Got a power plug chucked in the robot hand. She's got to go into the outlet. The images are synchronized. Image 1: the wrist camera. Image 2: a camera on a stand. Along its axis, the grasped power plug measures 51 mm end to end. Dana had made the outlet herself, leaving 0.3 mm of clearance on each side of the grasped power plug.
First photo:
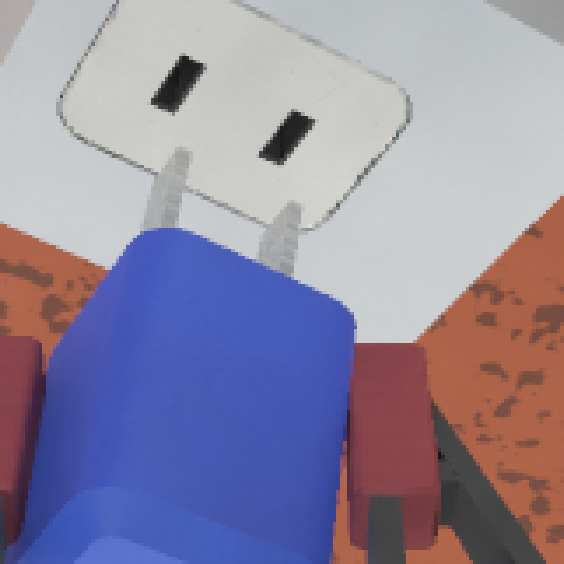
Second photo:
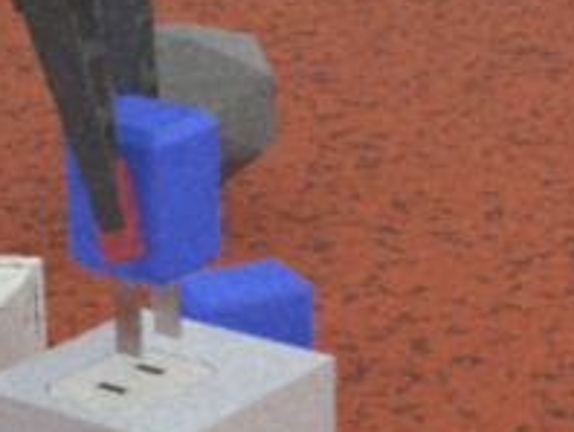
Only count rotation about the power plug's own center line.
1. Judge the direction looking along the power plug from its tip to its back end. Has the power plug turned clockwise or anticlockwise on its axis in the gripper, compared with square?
anticlockwise

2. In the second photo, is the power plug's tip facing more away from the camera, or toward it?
away

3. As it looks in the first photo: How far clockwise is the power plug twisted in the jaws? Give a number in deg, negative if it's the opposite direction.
27

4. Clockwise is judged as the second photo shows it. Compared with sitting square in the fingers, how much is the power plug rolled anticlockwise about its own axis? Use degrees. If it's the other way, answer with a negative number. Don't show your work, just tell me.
-27
